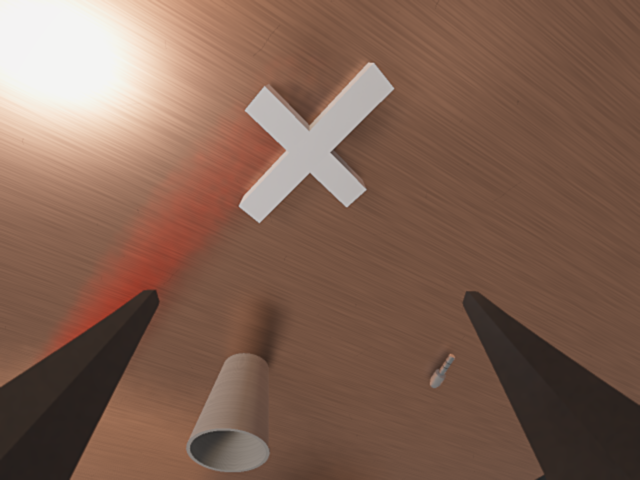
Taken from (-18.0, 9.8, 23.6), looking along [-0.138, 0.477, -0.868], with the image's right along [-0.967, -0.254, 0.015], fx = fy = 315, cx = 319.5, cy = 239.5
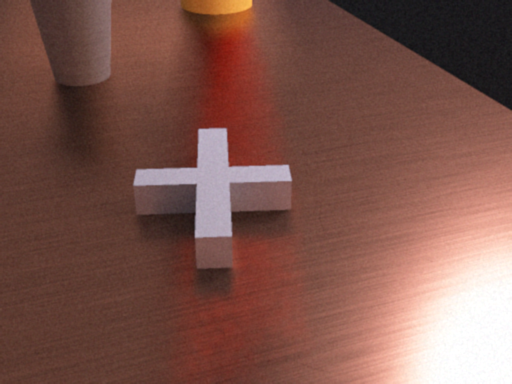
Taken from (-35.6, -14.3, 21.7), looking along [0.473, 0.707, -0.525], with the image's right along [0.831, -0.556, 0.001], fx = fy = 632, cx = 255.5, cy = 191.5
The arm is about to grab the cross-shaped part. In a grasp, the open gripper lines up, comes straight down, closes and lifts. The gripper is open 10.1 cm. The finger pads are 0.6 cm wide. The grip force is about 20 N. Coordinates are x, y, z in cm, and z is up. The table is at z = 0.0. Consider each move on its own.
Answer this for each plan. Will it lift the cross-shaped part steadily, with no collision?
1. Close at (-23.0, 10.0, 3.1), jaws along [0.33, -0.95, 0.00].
No
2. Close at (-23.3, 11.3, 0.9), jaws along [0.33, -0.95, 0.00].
No
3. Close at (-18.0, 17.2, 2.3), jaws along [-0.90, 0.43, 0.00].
No
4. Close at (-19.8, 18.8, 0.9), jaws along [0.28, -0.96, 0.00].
No
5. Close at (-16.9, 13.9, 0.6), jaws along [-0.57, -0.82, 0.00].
Yes
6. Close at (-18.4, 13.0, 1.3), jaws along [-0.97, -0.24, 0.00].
Yes
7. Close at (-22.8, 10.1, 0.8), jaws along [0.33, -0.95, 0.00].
No
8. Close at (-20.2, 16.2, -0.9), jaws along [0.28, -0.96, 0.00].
No
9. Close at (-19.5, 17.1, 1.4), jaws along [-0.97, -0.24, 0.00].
Yes
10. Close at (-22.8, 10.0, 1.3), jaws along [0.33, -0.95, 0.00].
No
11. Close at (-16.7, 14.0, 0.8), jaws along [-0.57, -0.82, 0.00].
Yes
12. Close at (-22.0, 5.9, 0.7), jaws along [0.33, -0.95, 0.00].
No
